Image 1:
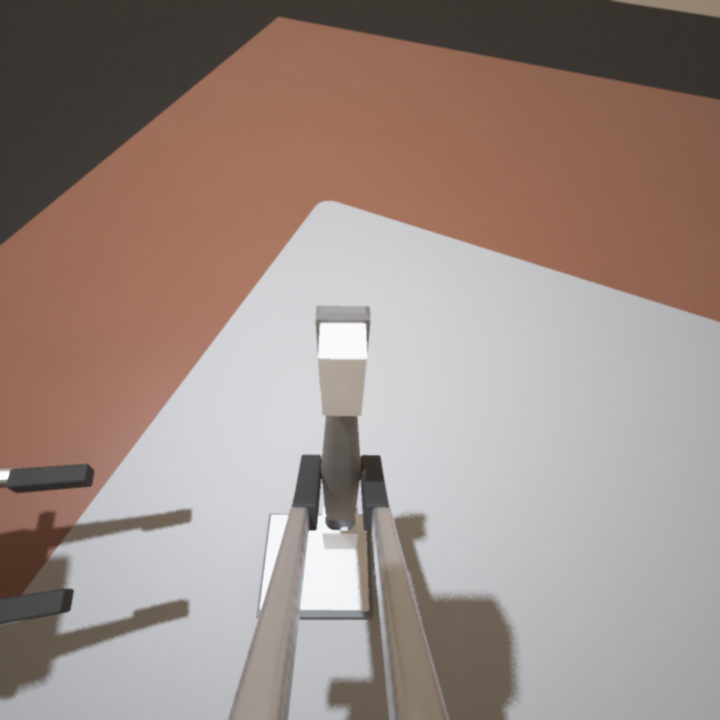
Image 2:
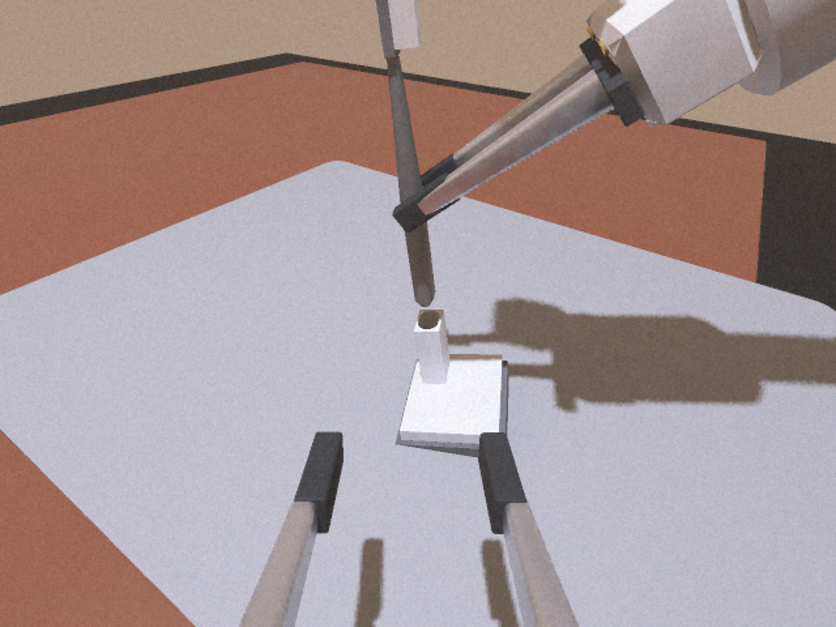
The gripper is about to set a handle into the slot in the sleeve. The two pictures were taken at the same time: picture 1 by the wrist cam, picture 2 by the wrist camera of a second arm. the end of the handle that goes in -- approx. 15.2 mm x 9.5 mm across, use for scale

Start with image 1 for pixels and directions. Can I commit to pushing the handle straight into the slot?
Yes. It's lined up and straight, so guide it straight in.
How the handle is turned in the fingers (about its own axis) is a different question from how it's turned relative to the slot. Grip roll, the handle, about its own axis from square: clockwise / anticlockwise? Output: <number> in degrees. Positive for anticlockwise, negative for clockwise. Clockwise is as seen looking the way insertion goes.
0
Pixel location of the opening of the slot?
(340, 519)
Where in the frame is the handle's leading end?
(340, 512)
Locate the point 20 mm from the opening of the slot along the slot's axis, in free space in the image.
(340, 507)
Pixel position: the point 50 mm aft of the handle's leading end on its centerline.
(340, 474)
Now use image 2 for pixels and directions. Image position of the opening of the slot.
(429, 319)
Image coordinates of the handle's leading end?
(426, 301)
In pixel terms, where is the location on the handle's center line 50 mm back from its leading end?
(413, 210)
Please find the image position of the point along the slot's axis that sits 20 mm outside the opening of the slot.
(424, 287)
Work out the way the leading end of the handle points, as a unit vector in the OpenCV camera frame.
[0.12, 0.81, 0.58]
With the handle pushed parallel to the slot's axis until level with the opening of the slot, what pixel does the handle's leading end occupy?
(428, 319)
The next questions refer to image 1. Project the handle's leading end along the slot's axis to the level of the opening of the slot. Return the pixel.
(340, 519)
